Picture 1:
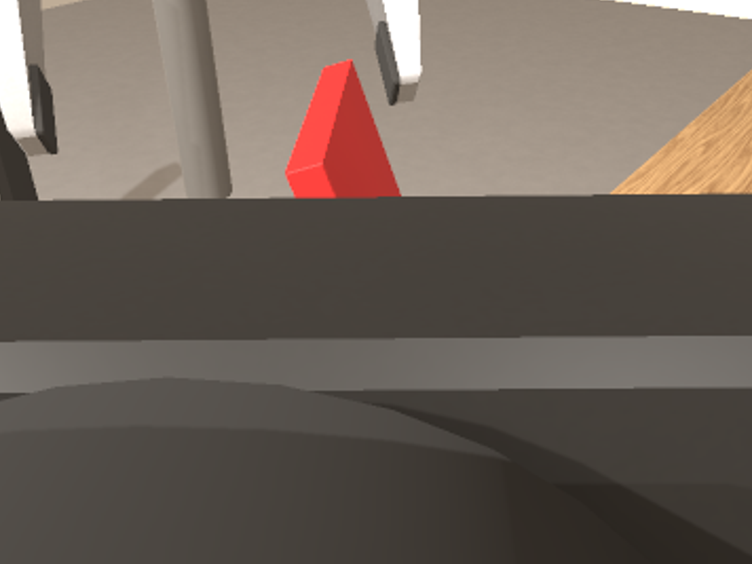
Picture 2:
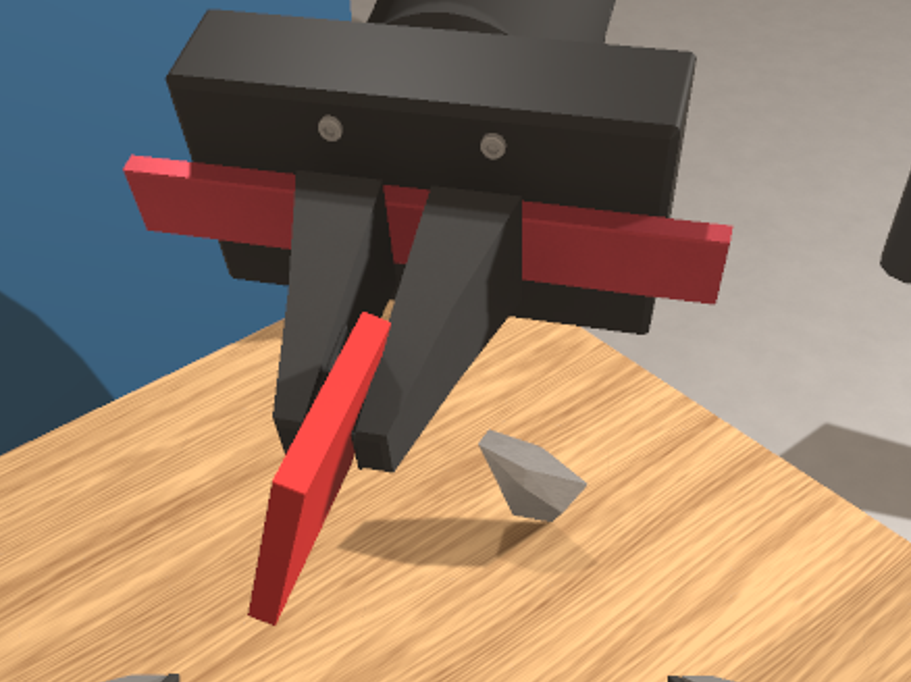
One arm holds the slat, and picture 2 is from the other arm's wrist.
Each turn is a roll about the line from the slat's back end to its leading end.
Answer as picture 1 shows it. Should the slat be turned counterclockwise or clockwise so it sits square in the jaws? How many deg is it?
17° clockwise
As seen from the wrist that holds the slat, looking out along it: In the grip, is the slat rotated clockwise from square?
No
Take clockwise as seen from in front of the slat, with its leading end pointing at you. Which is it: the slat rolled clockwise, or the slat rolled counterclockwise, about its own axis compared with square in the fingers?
Clockwise
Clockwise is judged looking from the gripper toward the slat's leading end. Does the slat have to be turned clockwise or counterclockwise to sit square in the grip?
Clockwise
